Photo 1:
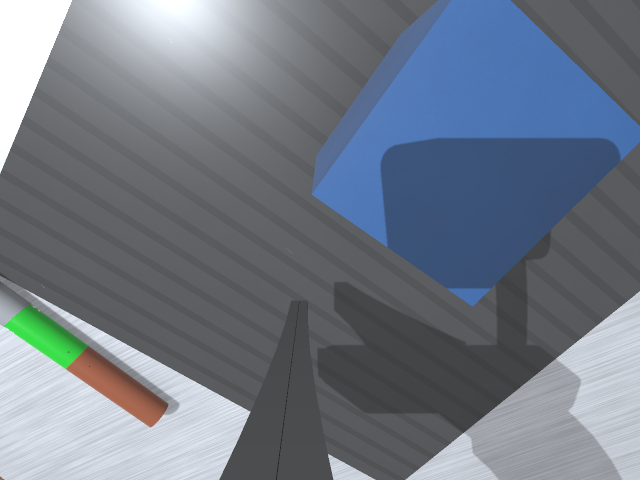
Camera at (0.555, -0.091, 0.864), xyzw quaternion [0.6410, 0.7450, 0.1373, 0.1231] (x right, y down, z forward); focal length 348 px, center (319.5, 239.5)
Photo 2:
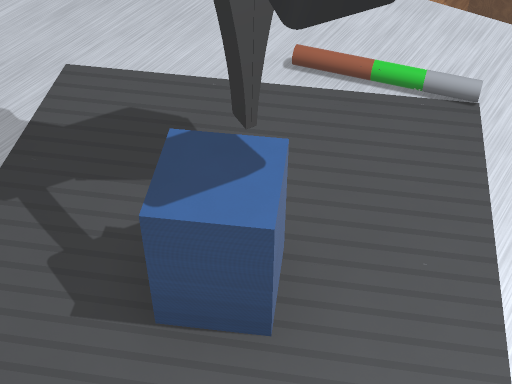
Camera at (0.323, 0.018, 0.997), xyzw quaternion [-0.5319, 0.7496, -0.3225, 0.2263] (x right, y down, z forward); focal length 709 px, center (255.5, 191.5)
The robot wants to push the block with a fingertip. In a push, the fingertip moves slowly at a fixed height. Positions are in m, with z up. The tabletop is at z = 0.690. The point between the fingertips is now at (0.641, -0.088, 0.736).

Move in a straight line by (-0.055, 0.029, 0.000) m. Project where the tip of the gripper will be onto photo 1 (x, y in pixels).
(394, 203)

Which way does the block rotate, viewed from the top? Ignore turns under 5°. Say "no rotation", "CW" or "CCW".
no rotation

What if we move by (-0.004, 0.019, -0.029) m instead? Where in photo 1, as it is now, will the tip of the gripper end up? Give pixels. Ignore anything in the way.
(341, 282)

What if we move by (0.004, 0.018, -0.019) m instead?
(337, 305)

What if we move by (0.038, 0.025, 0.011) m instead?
(342, 411)

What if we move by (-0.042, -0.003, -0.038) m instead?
(310, 199)

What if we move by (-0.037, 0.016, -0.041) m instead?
(345, 212)

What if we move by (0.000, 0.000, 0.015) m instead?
(297, 338)

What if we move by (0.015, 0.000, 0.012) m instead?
(293, 363)
